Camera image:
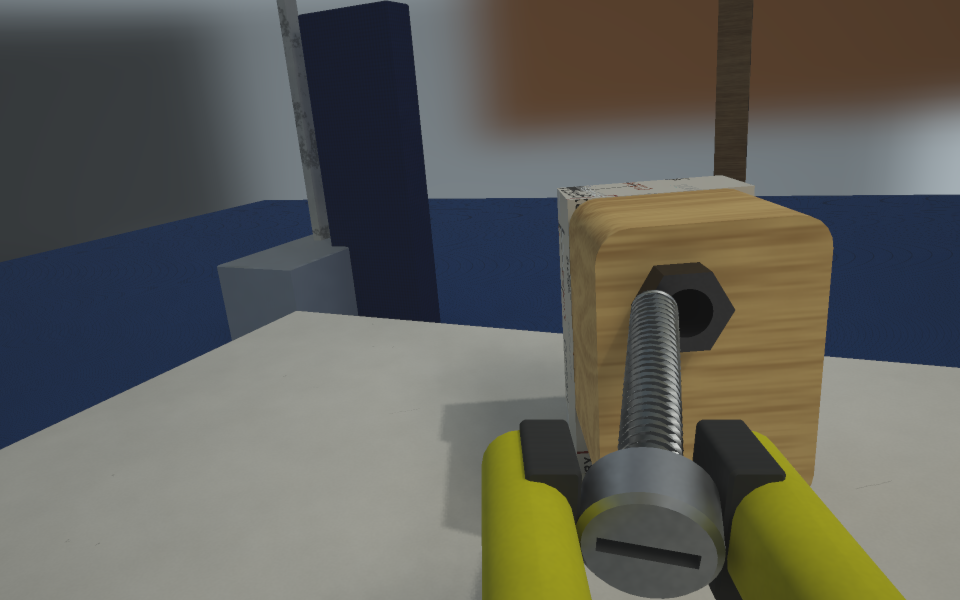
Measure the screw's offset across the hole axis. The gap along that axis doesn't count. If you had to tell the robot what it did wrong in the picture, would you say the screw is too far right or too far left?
I'd say it's too far left.

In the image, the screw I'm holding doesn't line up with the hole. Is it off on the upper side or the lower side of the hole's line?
upper

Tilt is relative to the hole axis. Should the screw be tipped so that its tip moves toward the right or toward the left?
Its tip should move toward the left.

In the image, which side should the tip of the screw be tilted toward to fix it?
Left

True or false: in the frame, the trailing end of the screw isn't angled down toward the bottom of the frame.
False

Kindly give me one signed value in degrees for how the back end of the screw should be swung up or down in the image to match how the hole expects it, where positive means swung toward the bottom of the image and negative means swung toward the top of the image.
-11°

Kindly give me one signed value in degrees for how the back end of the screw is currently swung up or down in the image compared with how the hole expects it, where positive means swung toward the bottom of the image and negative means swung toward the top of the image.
+11°
